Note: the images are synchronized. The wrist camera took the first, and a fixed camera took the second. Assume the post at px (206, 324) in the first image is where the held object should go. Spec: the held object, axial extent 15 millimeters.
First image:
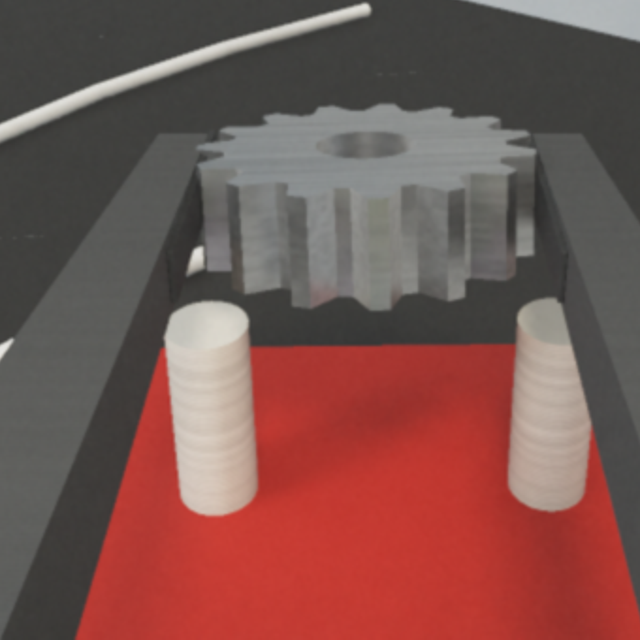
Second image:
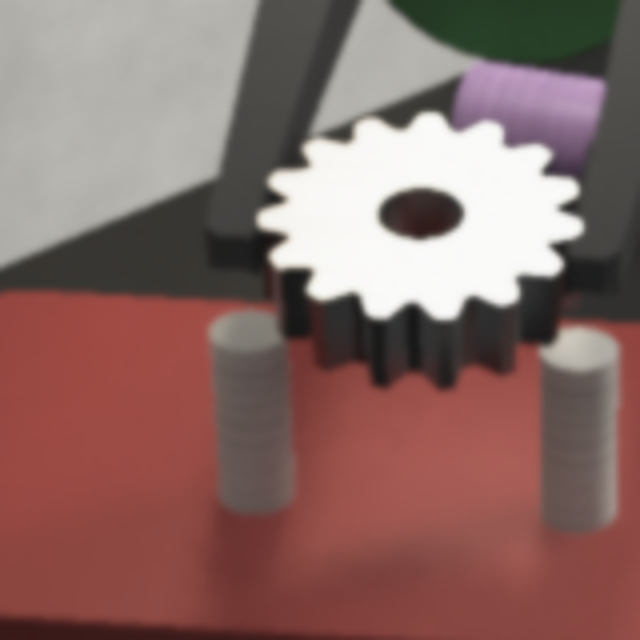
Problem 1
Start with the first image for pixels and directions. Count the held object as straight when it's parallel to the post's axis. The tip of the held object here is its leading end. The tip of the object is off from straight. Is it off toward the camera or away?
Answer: toward
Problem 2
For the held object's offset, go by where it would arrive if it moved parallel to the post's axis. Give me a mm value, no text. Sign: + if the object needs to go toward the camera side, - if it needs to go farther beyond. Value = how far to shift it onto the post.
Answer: 1.7
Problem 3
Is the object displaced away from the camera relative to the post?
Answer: Yes
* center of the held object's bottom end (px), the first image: (368, 240)
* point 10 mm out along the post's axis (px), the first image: (201, 267)
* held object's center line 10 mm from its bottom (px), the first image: (366, 176)
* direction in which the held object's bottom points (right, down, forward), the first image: [0.02, 0.97, 0.25]
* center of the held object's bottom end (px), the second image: (422, 288)
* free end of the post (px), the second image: (579, 349)
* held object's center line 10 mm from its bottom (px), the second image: (421, 238)
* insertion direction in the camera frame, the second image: [-0.01, 0.82, 0.57]
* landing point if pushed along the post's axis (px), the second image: (423, 353)
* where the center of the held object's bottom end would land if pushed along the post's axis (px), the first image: (368, 308)
